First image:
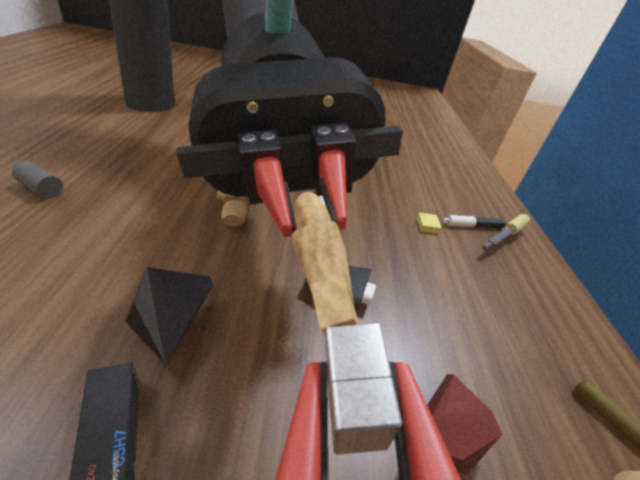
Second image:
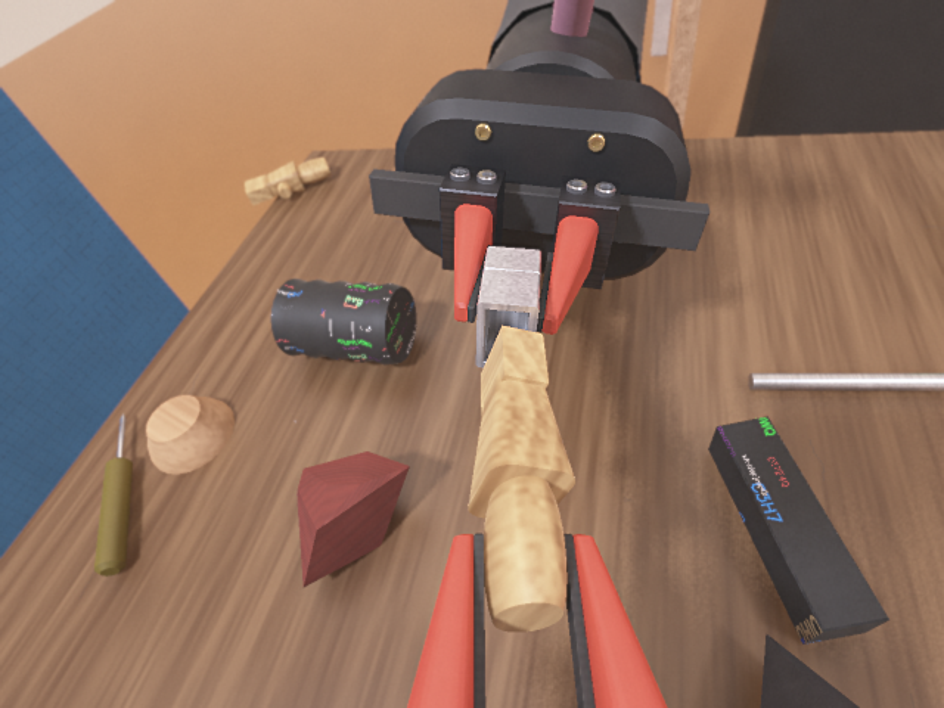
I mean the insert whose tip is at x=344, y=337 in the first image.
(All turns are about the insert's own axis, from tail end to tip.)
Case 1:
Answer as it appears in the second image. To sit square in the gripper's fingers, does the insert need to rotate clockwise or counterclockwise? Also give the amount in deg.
counterclockwise, 15.2 degrees

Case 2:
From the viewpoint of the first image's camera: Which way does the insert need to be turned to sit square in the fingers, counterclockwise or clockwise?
clockwise
